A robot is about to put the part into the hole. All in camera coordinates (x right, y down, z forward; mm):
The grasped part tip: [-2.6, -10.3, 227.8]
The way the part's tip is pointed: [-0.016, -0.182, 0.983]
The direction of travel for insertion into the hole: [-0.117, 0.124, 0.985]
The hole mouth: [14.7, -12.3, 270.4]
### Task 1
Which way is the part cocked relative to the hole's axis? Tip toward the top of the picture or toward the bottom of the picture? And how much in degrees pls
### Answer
Up, 18°

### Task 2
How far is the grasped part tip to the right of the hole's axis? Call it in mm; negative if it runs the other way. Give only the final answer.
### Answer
-22

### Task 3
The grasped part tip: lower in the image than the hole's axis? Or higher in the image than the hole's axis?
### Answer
Lower

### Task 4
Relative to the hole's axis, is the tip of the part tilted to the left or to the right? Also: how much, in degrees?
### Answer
Right, 5°
